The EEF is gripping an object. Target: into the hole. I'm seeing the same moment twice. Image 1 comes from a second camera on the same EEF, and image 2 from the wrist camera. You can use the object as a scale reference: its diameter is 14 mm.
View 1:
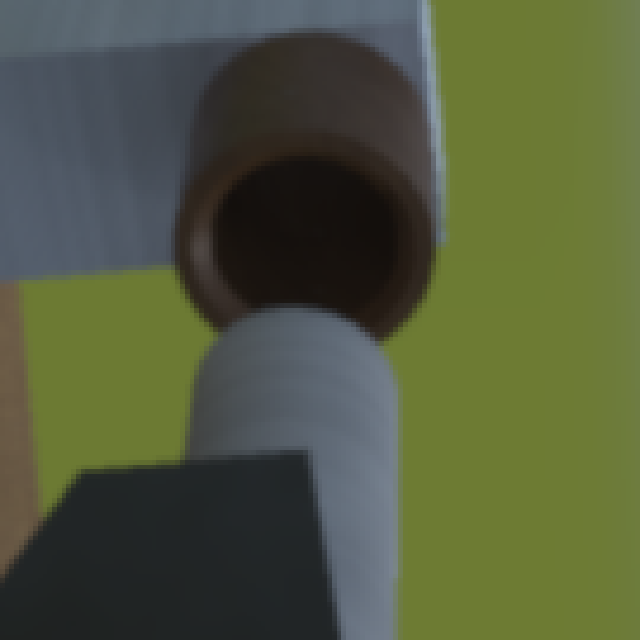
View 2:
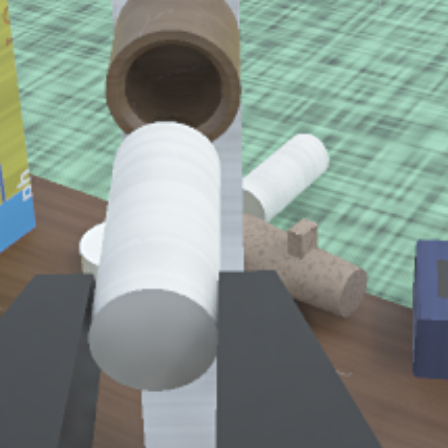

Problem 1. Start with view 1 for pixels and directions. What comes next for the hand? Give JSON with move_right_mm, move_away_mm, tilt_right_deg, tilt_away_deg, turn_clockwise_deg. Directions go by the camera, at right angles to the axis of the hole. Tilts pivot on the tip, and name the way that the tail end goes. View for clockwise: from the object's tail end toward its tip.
{"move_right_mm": -0.2, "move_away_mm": 0.0, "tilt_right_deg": 0, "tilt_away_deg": 0, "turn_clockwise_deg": 0}
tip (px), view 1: (295, 398)
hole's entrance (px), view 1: (304, 250)
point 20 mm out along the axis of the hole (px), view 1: (294, 383)
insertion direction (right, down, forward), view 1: [-0.02, -0.54, 0.84]
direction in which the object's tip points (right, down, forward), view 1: [-0.02, -0.54, 0.84]
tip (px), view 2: (167, 169)
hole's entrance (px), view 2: (173, 93)
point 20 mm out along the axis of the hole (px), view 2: (167, 162)
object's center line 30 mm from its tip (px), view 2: (156, 307)
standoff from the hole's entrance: 22 mm
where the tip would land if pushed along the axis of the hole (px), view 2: (173, 92)
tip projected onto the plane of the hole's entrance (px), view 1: (306, 250)
